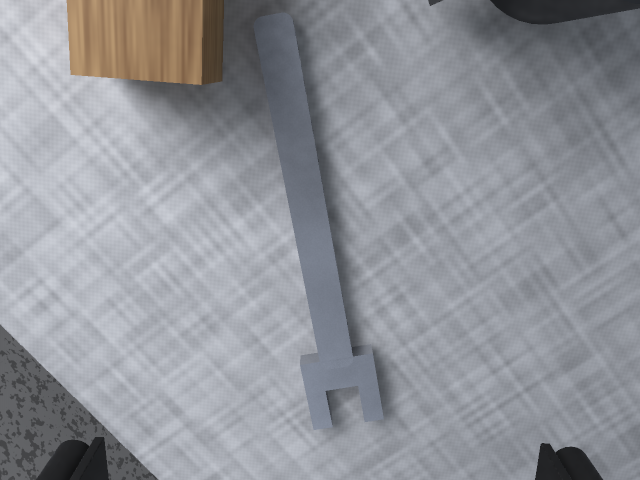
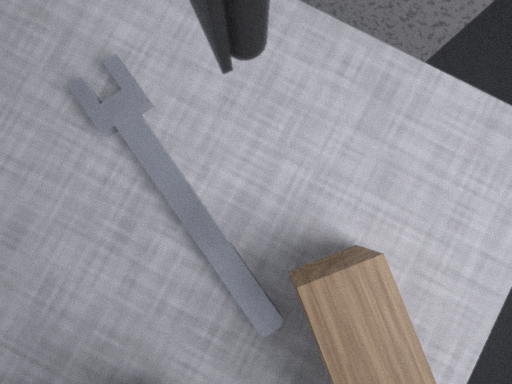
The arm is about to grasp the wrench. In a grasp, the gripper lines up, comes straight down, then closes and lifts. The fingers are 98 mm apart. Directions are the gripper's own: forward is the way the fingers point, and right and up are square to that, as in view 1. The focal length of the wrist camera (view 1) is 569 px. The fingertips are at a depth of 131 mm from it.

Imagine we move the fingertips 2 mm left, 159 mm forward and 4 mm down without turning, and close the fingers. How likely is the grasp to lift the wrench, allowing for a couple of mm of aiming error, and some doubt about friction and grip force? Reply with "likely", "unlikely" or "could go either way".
could go either way

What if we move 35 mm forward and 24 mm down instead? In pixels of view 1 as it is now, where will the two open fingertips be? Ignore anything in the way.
(157, 461) and (481, 466)

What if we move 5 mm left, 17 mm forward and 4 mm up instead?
(111, 416) and (493, 421)

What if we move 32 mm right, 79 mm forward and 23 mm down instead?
(275, 381) and (535, 385)
